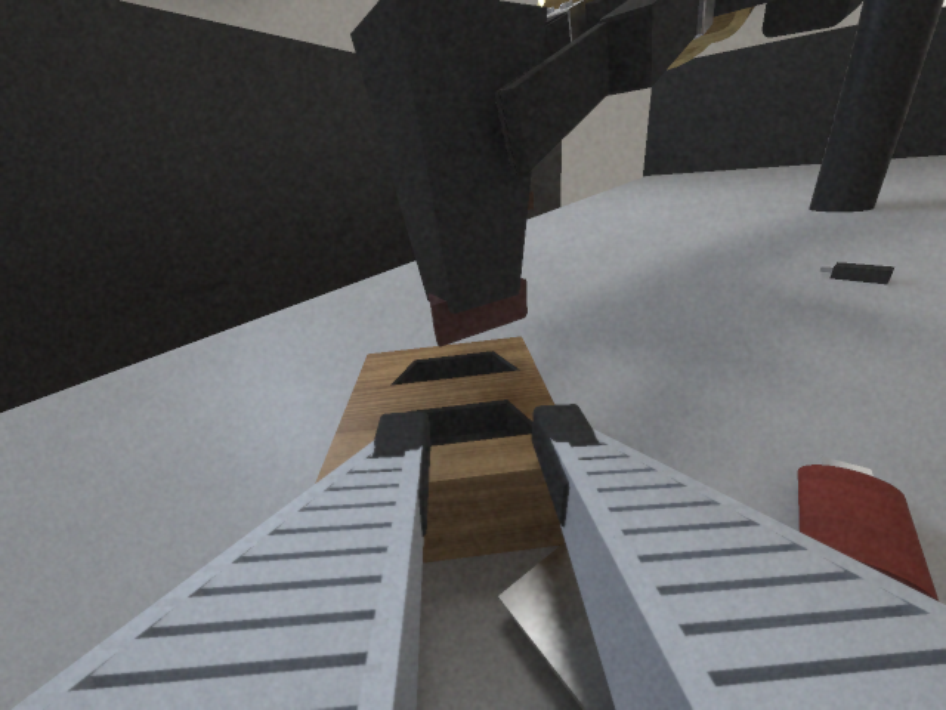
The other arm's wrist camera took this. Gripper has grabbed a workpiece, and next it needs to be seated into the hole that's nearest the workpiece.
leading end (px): [475, 327]
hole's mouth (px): [454, 366]
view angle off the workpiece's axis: 68°
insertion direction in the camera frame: [0.09, 0.89, 0.44]
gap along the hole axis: 1.24 cm
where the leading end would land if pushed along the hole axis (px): [479, 363]

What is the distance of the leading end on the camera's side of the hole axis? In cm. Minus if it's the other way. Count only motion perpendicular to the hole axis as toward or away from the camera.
-0.01

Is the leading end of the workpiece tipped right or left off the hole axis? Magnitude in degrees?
0°

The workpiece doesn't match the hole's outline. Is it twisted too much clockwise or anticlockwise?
anticlockwise
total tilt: 0°
